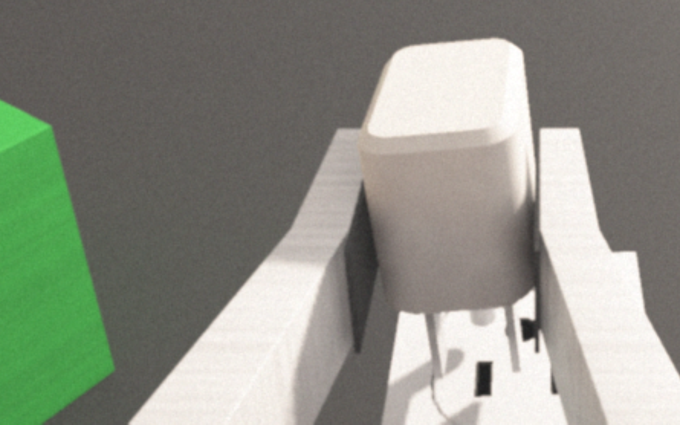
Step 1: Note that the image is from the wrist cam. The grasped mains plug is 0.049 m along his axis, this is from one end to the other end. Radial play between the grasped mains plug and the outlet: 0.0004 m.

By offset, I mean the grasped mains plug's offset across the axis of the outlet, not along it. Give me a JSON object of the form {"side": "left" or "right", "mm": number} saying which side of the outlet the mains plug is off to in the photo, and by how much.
{"side": "left", "mm": 6.8}
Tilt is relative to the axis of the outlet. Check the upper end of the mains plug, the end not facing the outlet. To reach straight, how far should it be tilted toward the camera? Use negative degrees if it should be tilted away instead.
5°
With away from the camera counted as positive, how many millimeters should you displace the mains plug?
1.0 mm
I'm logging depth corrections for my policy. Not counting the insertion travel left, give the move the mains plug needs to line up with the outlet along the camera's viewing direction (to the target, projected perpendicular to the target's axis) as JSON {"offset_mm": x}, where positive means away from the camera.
{"offset_mm": 1.0}
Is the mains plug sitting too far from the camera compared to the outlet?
No
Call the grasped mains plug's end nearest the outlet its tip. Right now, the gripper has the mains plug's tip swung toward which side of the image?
Right
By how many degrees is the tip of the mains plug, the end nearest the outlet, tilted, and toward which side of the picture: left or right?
4° to the right
